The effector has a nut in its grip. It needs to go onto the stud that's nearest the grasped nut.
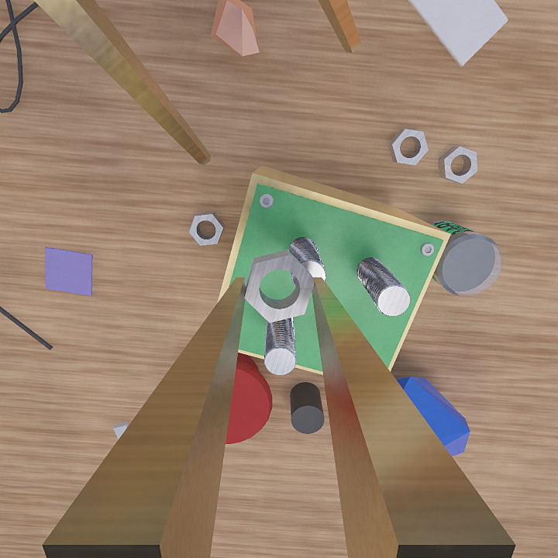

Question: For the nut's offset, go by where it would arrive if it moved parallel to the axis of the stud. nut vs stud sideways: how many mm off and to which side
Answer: 10.5 mm, left

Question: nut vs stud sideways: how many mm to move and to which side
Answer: 10.5 mm, right

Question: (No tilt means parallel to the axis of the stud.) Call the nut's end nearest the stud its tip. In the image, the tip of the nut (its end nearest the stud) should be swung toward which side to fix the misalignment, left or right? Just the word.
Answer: right

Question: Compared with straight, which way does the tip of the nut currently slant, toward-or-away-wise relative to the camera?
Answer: Away from the camera

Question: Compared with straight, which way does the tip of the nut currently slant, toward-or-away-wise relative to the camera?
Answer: Away from the camera
